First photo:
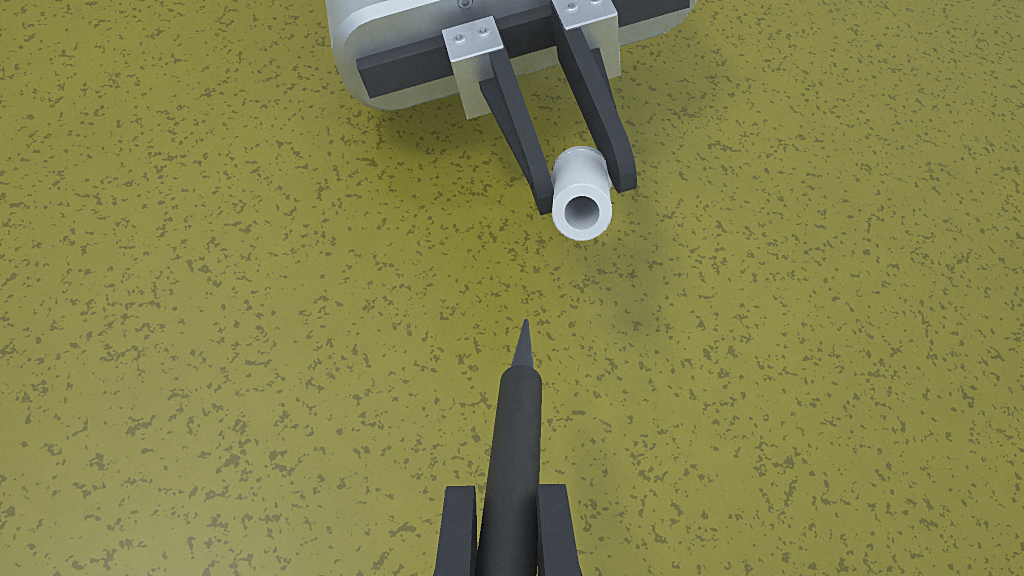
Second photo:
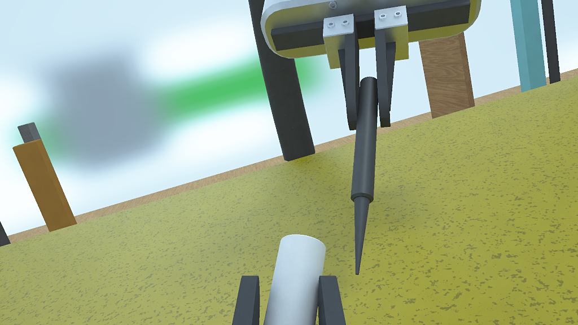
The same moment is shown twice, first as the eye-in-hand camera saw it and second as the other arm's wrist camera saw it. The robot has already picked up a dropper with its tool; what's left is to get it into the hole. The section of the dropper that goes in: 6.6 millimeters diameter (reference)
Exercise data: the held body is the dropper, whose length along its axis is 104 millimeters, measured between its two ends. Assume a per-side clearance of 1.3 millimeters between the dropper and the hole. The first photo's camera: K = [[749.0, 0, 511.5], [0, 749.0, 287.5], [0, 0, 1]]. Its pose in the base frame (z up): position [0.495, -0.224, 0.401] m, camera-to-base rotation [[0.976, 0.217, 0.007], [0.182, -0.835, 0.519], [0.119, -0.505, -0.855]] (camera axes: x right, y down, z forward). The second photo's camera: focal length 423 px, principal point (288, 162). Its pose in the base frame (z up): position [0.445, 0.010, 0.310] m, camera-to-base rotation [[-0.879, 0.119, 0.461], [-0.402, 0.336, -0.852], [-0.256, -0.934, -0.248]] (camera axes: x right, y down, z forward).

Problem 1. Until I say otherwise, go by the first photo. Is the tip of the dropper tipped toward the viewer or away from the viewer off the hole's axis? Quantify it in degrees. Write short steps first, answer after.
If it were straight, the dropper would be seen about 25° from end-on
It's seen about 25° from end-on
Its rear end leans 25 - 25 = 0°
Answer: 0°
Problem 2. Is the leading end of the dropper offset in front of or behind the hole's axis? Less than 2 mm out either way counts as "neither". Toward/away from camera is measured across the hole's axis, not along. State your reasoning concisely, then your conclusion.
The first photo: tip at (526, 321), hole at (581, 212)
The second photo: tip at (357, 274), hole at (303, 244)
Let g be the gap along the axis, d the offset away from the first photo's camera, and s the offset to the right in the first photo
s ≈ -12.4 mm
In the first photo it looks 28.8 mm out along the axis: 0.29 g + 0.95 d + 0.1 s = 28.8
In the second photo it looks -7.5 mm out along the axis: 0.92 g - 0.37 d - 0.13 s = -7.5
Solving: g = 2.5 mm, d = 30.9 mm
Answer: Behind
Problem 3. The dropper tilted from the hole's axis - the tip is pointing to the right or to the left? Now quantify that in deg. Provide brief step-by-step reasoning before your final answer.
Tip at (526, 321)
50 mm back along its center line: (518, 422)
If it were straight, that would be at (511, 422)
The difference has a component of 6.4 px to the right
At about 4.74 px/mm, that's 6.4 / 4.74 = 1.4 mm
Its rear end leans asin(1.4 / 50) = 2° that way, so its tip points to the left
Answer: 2° left
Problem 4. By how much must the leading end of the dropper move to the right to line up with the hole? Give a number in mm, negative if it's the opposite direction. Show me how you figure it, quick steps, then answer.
Tip at (526, 321), hole at (581, 212)
Gap along the axis ≈ 2.3 mm
Pushed straight in, it lands at (526, 317)
Its miss has a component of 46.7 px to the left
Scale that way ≈ 3.75 px/mm
Offset = 46.7 / 3.75 = 12.5 mm
Answer: 12.5
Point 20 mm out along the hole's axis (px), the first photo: (582, 238)
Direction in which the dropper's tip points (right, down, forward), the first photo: [0.05, -0.39, 0.92]
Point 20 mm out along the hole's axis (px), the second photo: (312, 193)
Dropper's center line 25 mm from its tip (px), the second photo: (360, 216)
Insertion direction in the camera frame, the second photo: [-0.18, 0.82, -0.55]
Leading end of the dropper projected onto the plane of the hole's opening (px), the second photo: (356, 280)
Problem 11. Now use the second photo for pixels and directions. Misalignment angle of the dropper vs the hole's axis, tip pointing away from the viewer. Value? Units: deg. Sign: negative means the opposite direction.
0
